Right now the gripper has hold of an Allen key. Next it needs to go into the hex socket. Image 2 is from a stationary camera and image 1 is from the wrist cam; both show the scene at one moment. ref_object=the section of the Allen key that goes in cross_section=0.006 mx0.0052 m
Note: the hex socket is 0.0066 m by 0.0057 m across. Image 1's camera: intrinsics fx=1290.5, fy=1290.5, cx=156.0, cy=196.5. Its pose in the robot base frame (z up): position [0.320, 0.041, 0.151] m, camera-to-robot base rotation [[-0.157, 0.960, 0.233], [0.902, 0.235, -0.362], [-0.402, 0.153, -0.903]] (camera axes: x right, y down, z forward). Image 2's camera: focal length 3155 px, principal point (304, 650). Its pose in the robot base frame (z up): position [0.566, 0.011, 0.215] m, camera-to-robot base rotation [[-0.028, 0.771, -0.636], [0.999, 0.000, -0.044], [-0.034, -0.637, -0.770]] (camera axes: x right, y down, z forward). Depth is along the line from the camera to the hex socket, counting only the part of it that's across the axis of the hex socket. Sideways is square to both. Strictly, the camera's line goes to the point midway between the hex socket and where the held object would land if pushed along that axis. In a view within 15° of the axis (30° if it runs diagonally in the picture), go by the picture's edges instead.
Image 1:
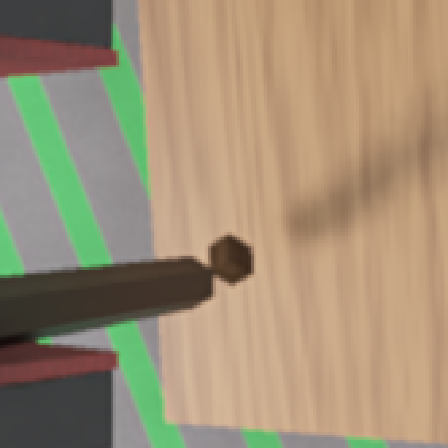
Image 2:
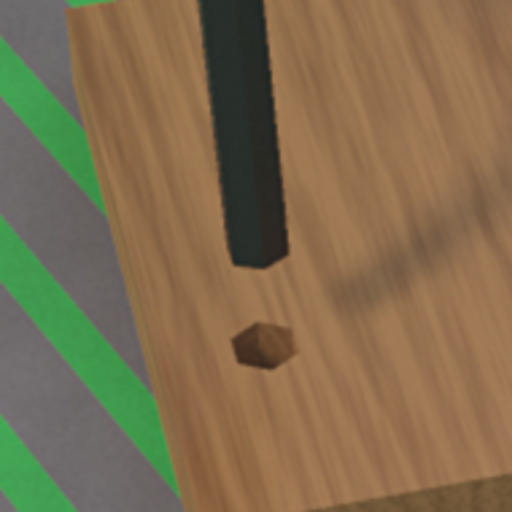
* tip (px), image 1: (193, 282)
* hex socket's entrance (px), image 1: (230, 259)
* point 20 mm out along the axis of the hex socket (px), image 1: (164, 297)
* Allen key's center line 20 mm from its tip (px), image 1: (112, 295)
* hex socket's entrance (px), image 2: (264, 345)
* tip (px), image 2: (258, 254)
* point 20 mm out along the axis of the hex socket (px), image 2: (254, 181)
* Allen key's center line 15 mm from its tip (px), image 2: (242, 109)
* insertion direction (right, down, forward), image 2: [0.03, 0.64, 0.77]
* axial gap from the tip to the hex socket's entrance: 11.7 mm
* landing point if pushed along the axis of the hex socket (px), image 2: (264, 347)
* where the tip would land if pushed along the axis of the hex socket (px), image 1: (230, 261)

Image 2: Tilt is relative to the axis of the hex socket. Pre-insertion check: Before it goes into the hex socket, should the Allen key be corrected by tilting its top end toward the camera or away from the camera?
Its top end should be tilted 9° toward the camera.

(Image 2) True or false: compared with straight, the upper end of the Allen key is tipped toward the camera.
False
